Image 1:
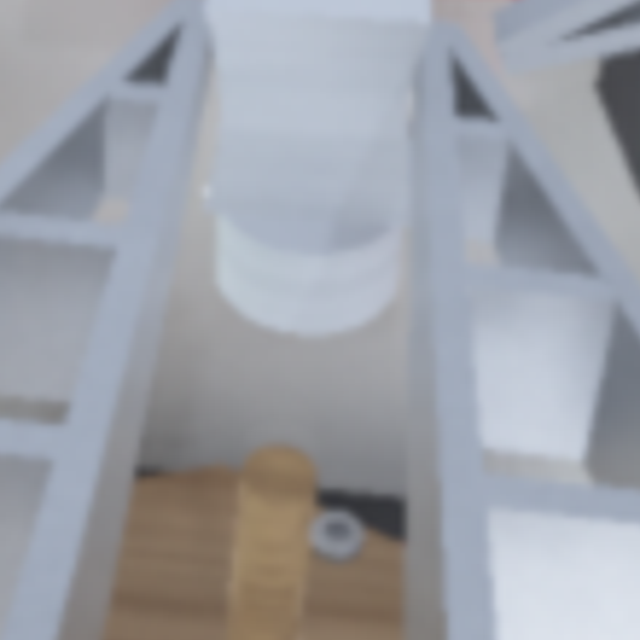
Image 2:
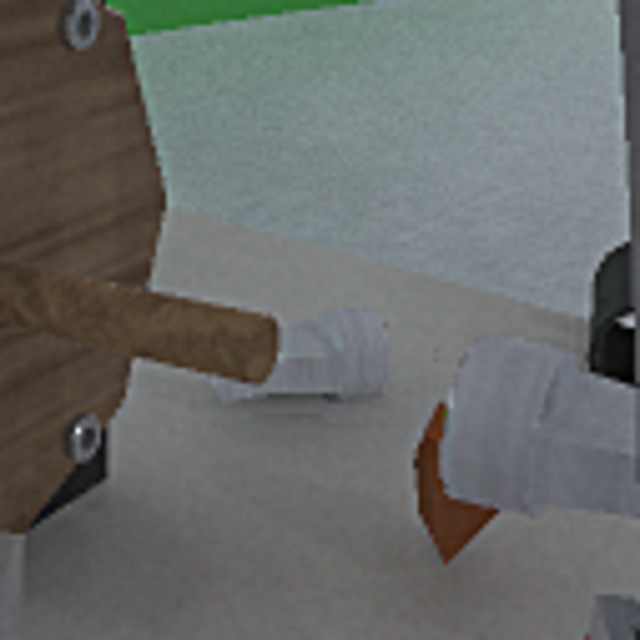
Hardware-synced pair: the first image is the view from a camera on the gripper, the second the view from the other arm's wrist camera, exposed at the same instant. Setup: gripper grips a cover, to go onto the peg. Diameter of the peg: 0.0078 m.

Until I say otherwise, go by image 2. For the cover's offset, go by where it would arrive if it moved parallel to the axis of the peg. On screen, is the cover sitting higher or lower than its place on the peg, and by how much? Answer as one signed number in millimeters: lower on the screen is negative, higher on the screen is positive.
-2 mm
